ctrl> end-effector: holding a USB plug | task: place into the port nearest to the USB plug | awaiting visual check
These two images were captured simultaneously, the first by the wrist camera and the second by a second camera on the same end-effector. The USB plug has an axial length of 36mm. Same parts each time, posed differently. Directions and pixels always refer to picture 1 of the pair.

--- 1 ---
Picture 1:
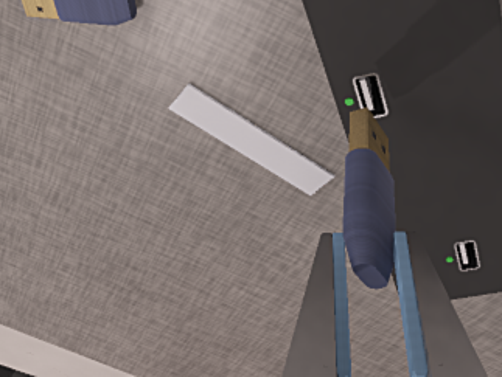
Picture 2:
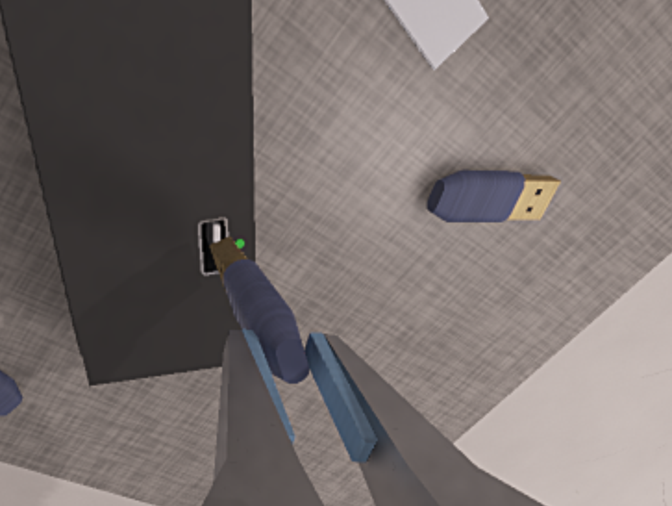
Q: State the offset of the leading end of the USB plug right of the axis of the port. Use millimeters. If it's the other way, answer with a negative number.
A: -1.1

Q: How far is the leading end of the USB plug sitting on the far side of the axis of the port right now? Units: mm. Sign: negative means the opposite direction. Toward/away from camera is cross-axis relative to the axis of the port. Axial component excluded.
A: +1.1

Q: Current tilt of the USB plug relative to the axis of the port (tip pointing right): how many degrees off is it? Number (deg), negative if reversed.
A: +5

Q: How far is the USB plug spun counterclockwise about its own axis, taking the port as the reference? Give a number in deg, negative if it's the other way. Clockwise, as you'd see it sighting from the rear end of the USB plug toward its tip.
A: +13
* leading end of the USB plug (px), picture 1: (369, 125)
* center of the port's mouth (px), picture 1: (370, 96)
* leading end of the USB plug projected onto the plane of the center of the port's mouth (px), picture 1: (366, 100)

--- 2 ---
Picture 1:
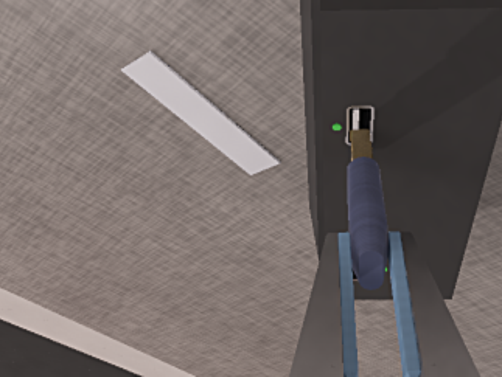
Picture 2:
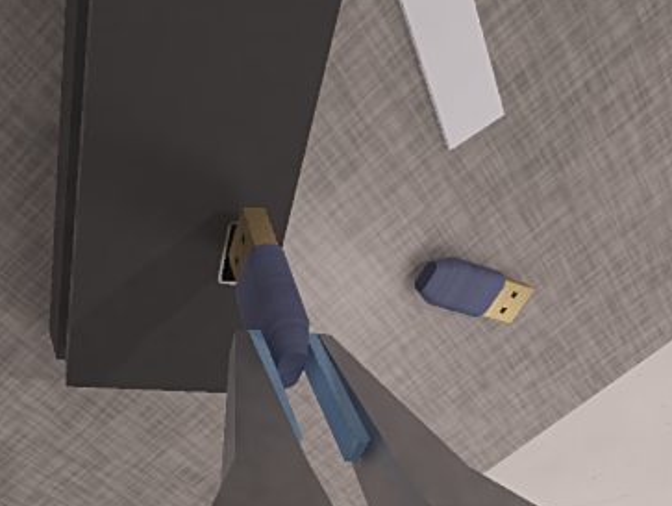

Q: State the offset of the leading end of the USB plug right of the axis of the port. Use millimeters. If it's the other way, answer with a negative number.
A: -0.3

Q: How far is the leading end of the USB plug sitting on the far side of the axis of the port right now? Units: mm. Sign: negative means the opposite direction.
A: +5.8

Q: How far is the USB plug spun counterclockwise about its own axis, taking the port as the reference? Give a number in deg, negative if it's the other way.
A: +1
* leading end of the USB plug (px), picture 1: (360, 150)
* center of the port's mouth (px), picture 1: (359, 126)
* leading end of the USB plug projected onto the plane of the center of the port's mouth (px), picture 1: (359, 141)

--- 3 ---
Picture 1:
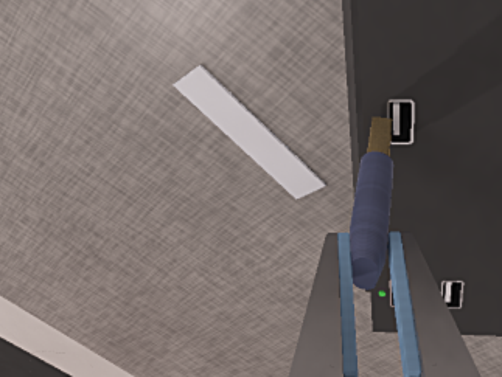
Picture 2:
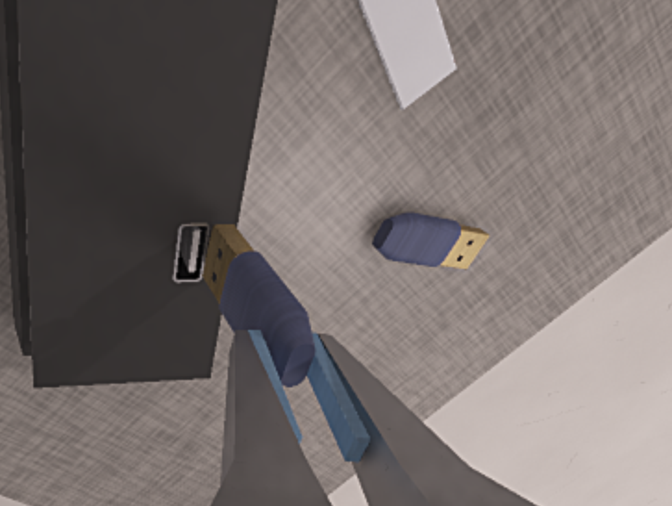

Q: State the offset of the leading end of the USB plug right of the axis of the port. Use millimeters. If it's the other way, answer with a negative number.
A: -4.6

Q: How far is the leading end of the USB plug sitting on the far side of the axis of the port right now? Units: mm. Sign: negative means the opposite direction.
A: +1.9

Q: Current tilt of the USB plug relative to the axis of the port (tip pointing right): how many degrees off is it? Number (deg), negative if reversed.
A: +6

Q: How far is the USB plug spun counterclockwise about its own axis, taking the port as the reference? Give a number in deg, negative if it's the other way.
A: -3
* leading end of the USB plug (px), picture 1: (381, 136)
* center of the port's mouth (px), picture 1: (400, 122)
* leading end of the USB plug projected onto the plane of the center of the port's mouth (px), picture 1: (381, 128)
